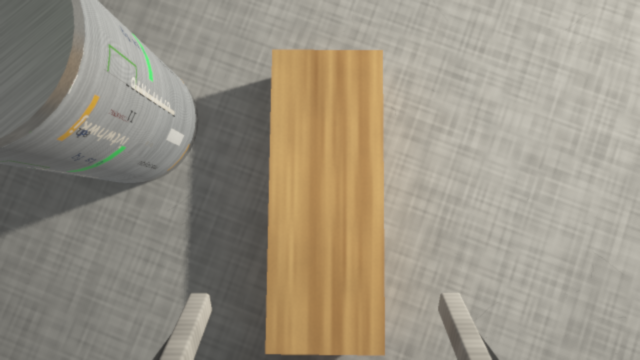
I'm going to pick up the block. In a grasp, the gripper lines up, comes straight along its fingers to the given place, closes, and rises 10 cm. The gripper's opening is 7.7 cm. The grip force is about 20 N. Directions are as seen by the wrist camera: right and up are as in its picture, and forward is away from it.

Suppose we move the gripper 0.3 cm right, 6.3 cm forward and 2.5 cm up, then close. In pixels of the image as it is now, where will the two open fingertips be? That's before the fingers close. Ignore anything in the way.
(253, 211) and (404, 211)

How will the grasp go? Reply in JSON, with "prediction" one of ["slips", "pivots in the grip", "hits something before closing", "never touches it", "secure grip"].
{"prediction": "secure grip"}

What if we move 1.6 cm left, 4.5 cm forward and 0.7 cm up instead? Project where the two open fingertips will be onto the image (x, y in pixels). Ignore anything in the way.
(204, 254) and (371, 253)

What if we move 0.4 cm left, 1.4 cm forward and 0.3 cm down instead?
(210, 296) and (414, 295)

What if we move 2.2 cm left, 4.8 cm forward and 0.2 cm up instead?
(194, 262) and (359, 262)
